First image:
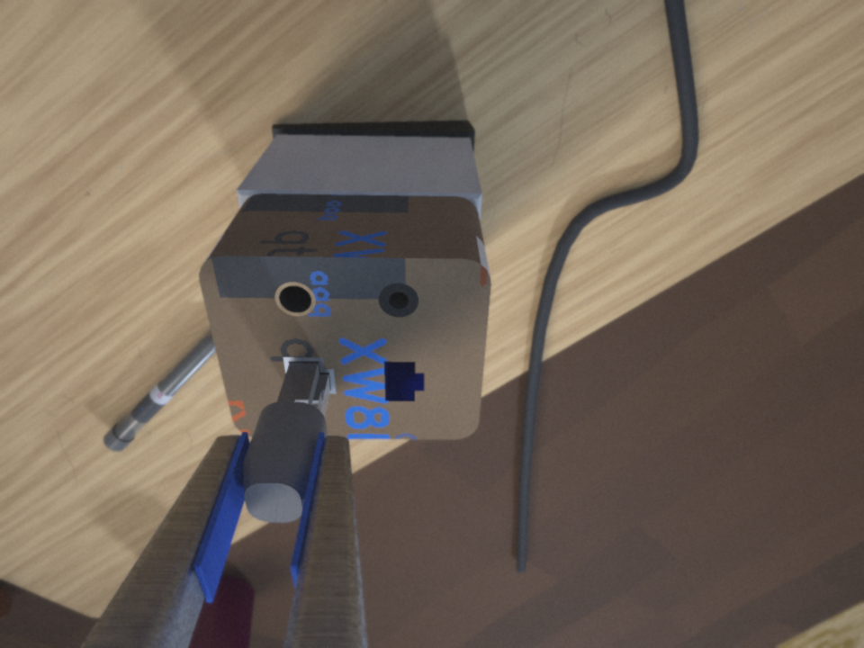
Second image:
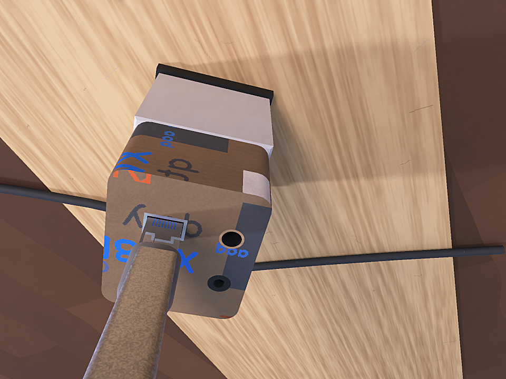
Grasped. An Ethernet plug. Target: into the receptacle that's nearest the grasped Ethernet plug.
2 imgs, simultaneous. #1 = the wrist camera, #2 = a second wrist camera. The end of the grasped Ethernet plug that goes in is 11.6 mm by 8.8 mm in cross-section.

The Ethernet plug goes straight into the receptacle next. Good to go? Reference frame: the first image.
Yes. It's lined up and straight, so push it straight in.
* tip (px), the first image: (306, 381)
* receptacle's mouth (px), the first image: (306, 381)
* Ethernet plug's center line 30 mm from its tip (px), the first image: (279, 480)
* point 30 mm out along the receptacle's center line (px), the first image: (280, 480)
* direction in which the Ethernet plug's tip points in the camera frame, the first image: [-0.01, -0.56, 0.83]
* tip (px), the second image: (164, 227)
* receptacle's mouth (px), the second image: (164, 226)
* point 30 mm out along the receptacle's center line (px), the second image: (145, 297)
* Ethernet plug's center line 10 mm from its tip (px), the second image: (158, 247)
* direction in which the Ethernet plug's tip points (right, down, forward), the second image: [-0.01, -0.56, 0.83]
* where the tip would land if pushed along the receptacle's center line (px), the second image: (164, 227)
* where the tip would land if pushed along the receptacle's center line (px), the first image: (306, 381)
